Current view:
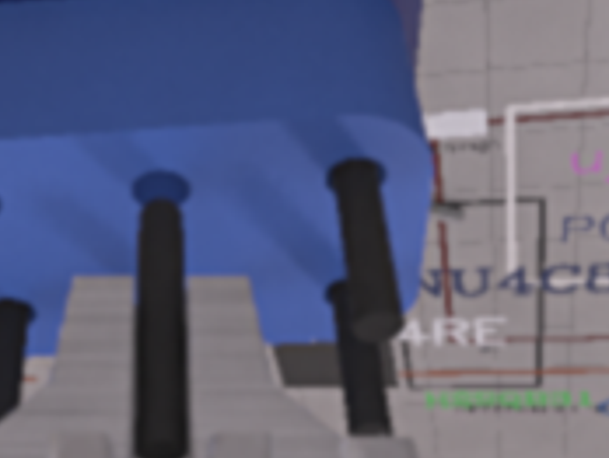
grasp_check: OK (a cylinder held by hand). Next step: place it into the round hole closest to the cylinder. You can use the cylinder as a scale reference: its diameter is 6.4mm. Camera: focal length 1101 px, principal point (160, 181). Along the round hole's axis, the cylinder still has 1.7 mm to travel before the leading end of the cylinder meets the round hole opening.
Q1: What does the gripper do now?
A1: It's lined up and straight, so guide it straight in.
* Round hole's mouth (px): (160, 190)
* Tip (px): (160, 203)
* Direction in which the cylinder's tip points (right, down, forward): [0.00, -0.74, 0.67]
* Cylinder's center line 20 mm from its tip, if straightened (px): (160, 323)
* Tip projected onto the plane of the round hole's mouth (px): (160, 193)
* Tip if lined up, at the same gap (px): (160, 200)
